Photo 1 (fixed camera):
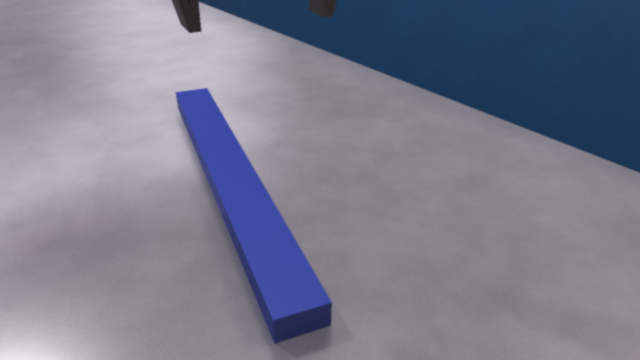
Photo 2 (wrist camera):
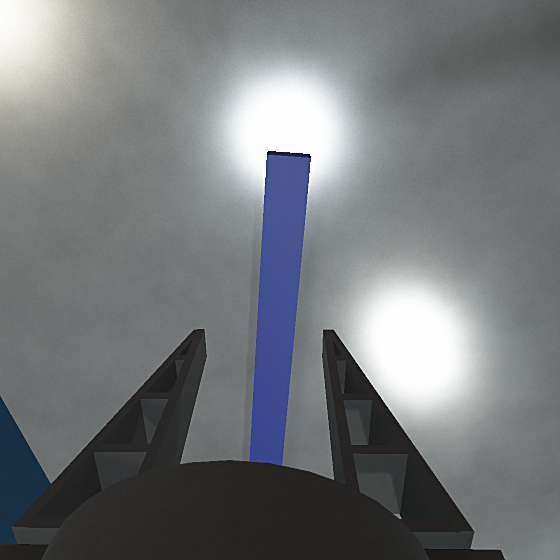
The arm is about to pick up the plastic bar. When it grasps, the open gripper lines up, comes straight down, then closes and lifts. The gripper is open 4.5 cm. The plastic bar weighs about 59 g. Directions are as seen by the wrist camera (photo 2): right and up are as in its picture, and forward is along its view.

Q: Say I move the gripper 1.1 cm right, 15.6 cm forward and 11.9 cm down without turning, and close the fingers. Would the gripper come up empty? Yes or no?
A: Yes
